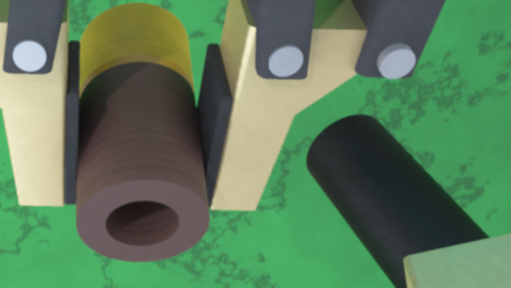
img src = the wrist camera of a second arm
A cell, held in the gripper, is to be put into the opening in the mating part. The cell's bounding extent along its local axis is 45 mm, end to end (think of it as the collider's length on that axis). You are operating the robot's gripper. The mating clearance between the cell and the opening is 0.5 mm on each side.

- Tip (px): (343, 147)
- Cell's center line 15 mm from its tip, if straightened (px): (369, 239)
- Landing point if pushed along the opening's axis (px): (339, 135)
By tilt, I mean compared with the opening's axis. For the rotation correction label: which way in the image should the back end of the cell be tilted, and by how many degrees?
Left, 15°
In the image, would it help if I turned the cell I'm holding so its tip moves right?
Yes
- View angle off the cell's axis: 47 degrees
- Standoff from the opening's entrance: 2 mm
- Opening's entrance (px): (142, 224)
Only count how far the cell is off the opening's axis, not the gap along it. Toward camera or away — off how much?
12 mm toward the camera.
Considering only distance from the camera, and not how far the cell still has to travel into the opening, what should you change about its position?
Move it farther from the camera
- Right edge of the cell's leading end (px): (380, 134)
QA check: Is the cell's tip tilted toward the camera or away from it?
The tip is tilted 8° away from the camera.
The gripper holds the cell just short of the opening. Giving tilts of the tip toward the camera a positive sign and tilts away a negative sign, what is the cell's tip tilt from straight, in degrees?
-8°
